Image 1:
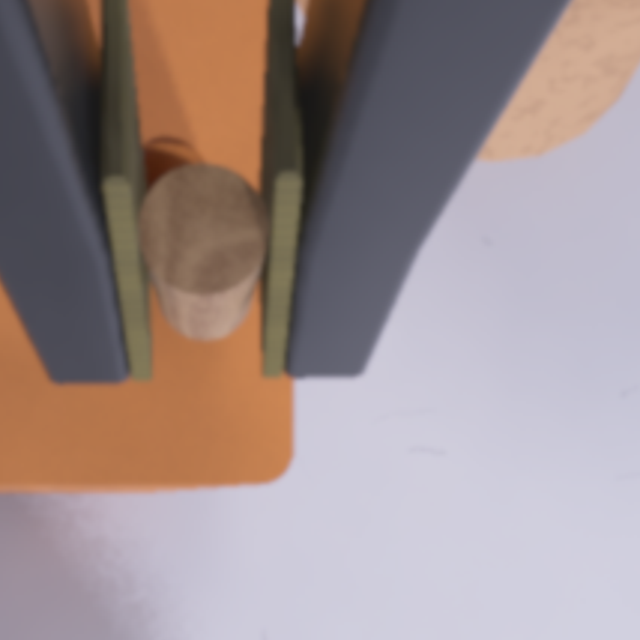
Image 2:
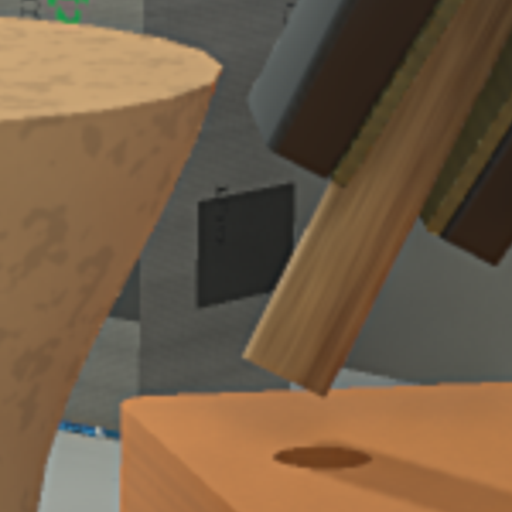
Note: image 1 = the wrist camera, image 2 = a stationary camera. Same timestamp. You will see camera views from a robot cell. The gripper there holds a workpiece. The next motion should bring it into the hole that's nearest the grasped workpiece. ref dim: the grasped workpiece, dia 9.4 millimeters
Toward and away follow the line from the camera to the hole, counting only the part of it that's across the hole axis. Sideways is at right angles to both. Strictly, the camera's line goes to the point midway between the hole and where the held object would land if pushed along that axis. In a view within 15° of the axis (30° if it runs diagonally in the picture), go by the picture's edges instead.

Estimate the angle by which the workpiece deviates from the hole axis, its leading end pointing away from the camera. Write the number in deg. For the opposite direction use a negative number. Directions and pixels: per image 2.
-11

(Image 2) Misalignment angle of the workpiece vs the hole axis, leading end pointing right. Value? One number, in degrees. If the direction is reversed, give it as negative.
-25

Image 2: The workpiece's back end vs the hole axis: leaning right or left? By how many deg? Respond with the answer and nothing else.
25 deg right

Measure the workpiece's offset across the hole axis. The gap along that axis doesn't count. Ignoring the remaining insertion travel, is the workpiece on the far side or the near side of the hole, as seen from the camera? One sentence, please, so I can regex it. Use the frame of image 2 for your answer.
It is on the far side.
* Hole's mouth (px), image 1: (170, 184)
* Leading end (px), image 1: (205, 292)
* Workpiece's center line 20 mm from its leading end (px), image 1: (204, 271)
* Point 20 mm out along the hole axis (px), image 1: (266, 144)
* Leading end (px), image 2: (284, 377)
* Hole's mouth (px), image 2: (322, 457)
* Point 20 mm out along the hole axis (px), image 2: (327, 257)
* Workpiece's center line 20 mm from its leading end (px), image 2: (374, 198)
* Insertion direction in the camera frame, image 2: [-0.01, 0.96, 0.28]
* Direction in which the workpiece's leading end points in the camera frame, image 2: [-0.45, 0.89, 0.10]
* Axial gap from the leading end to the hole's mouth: 5.6 mm
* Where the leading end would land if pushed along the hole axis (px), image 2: (282, 432)
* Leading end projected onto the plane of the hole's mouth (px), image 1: (179, 299)

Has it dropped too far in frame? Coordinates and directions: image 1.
Yes

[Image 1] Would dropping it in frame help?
No
